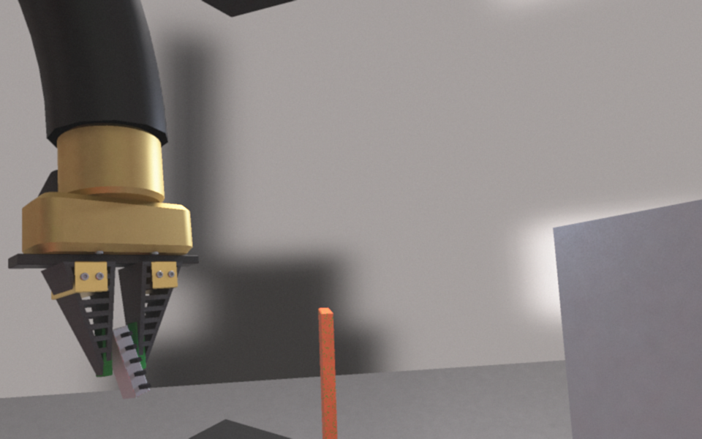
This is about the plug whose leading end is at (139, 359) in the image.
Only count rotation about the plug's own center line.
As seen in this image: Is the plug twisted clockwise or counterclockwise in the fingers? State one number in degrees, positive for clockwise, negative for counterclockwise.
-15.3
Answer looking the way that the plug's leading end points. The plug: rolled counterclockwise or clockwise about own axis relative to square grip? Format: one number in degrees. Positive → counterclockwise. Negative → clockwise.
-15.3
